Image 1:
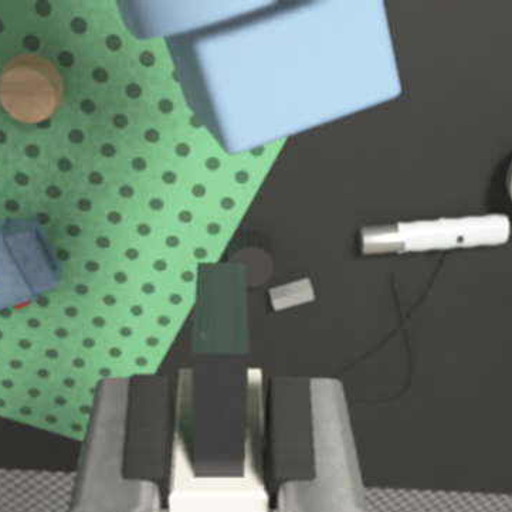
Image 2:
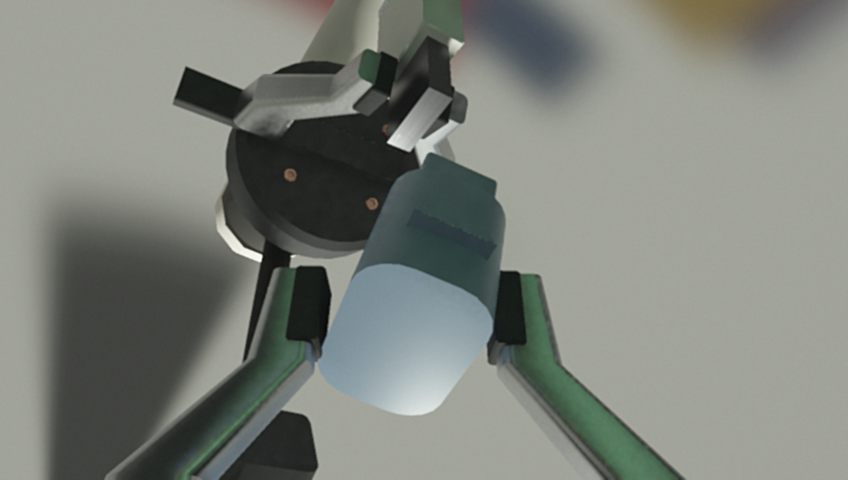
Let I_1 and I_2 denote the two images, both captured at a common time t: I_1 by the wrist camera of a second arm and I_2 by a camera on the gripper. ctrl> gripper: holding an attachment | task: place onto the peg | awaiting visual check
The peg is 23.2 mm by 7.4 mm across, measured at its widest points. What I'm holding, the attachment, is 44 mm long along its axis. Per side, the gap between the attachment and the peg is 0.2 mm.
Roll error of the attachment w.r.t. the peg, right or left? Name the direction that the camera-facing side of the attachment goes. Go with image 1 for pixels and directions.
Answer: Right
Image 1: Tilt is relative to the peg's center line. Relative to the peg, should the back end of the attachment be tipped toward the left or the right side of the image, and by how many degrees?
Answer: Toward the right side, 19 degrees
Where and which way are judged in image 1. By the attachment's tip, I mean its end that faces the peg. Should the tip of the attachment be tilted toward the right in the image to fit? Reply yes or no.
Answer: no
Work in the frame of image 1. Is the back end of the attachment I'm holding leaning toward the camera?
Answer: No.
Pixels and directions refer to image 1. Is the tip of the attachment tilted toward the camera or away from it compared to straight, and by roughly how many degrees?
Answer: Toward the camera, 7°
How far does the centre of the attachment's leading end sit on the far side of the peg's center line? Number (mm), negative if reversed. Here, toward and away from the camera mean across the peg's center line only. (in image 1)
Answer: -2
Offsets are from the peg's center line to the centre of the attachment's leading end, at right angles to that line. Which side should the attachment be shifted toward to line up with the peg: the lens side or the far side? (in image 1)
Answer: the far side
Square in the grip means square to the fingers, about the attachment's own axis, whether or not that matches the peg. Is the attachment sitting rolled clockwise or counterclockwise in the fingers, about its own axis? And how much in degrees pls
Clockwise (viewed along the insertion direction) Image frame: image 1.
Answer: Clockwise, 19°
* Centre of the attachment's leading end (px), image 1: [277, 101]
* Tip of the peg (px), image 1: [220, 303]
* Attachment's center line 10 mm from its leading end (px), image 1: [253, 13]
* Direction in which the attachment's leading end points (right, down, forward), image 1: [0.29, 0.84, 0.46]
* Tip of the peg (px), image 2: [418, 121]
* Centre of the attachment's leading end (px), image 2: [437, 217]
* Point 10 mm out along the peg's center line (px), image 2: [419, 147]
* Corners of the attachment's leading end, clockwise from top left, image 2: [428, 149], [499, 181], [444, 274], [383, 248]
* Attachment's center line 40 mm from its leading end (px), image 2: [402, 334]
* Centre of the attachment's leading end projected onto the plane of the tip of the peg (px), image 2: [434, 134]
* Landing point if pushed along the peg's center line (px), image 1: [266, 312]
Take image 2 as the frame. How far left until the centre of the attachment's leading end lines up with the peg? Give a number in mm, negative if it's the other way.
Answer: 4
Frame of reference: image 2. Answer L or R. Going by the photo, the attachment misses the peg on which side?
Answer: R
